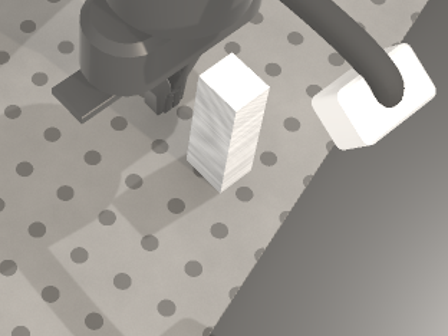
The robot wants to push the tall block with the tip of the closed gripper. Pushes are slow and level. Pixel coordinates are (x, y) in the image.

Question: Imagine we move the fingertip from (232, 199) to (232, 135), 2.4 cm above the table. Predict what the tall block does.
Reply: It slides, and turns counterclockwise by about 40° (seen from above).
